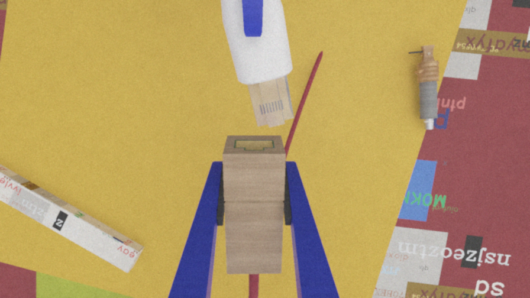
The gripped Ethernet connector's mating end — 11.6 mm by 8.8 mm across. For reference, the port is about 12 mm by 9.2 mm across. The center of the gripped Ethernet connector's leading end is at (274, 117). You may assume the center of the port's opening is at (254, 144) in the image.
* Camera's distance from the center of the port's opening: 10.6 cm
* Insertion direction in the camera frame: [-0.01, 0.94, 0.34]
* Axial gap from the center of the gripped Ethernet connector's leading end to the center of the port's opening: 9 mm
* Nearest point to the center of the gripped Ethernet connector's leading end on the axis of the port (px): (254, 117)
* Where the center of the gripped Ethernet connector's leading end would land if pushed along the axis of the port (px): (273, 144)

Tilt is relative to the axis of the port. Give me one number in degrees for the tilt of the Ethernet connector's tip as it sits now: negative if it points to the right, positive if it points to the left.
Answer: -12°

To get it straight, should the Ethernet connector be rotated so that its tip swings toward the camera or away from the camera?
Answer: Toward the camera

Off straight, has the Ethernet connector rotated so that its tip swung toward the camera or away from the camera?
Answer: Away from the camera

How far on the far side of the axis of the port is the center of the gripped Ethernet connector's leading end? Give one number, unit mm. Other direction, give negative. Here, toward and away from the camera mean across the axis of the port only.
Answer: 0

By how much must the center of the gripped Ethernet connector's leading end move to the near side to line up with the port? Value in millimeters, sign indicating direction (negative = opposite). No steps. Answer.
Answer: 0

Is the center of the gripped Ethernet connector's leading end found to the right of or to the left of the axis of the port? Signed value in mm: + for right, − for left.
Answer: +6

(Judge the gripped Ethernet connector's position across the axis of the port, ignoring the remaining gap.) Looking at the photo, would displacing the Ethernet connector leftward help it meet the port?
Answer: Yes

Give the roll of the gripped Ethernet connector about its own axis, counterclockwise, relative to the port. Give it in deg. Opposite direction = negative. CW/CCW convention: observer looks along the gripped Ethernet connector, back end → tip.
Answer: +4
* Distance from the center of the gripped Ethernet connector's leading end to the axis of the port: 6 mm
